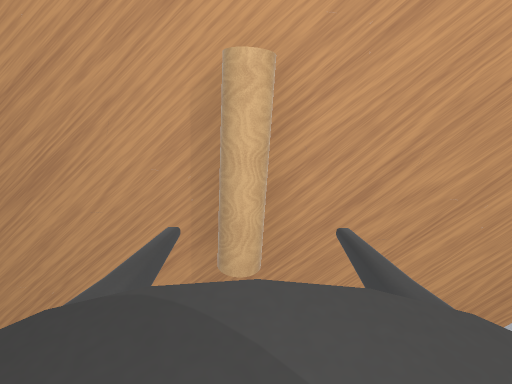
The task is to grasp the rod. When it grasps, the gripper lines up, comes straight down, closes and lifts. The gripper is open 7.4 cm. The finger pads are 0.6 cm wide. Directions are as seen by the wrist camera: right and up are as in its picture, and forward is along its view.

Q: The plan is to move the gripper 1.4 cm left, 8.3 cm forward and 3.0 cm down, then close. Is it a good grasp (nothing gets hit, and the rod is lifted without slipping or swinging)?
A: No.

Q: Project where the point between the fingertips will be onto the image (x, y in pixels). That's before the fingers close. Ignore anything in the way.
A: [239, 254]
